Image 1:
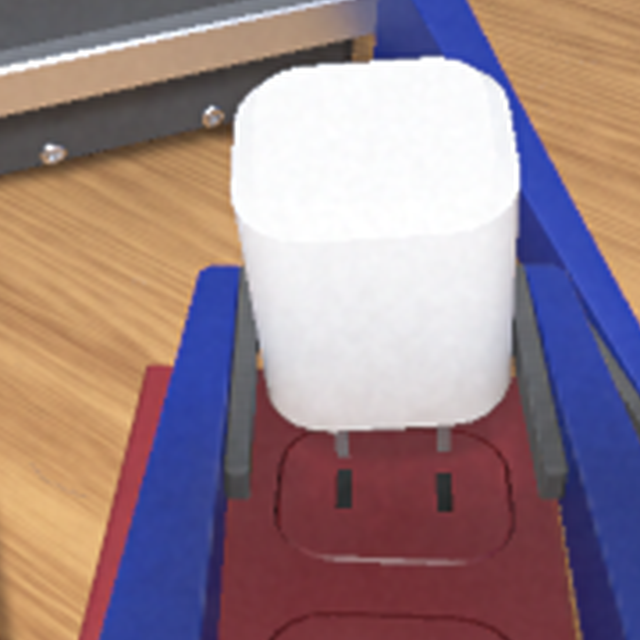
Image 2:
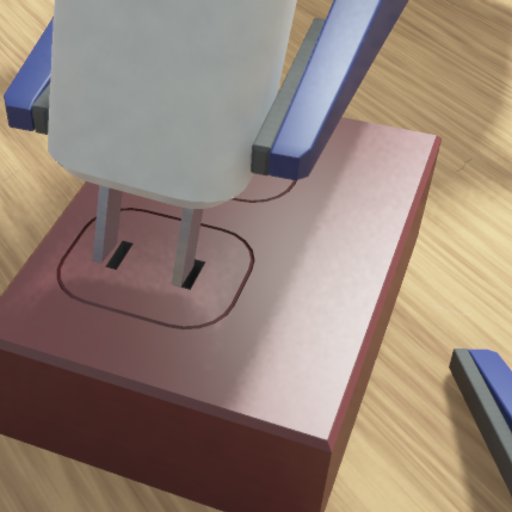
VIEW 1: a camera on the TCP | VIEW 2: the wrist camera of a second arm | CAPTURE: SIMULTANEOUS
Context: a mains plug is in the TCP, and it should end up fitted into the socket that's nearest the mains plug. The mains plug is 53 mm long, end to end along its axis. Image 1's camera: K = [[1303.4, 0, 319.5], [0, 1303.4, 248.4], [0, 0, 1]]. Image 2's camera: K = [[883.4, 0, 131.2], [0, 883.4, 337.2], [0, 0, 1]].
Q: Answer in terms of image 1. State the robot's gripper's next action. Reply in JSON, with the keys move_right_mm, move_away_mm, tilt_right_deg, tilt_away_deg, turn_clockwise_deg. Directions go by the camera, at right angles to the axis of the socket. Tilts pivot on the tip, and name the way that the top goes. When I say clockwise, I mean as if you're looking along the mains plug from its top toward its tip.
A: {"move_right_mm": 0.5, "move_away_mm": -5.3, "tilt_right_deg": 4, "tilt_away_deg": 13, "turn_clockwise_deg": 3}
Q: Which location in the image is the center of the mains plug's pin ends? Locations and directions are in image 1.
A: (392, 435)
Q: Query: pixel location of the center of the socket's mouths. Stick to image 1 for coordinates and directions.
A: (394, 490)
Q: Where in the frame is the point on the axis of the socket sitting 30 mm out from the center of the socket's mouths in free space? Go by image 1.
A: (402, 301)
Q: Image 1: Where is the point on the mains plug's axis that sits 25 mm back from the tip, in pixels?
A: (384, 310)
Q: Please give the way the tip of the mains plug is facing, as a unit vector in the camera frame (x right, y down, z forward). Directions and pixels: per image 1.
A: [0.08, 0.67, 0.73]
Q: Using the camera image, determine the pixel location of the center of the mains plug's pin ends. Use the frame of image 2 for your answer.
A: (143, 265)
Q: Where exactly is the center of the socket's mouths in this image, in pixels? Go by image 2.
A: (155, 264)
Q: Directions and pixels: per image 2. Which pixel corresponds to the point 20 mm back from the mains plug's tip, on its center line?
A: (158, 145)
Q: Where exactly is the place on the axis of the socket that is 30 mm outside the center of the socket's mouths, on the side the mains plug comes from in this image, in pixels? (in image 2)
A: (147, 102)
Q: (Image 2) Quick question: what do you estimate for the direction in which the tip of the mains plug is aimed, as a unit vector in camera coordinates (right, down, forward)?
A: [-0.10, 0.79, 0.61]
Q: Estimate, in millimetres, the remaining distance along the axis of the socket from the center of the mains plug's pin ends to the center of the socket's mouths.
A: 4.6 mm
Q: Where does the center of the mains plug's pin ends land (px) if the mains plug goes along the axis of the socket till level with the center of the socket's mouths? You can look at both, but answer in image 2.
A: (144, 286)
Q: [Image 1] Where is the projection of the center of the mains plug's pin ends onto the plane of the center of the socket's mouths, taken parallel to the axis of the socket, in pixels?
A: (391, 461)
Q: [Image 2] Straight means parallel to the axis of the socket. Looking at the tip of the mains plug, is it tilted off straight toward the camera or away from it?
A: Toward
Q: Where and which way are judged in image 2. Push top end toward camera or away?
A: toward
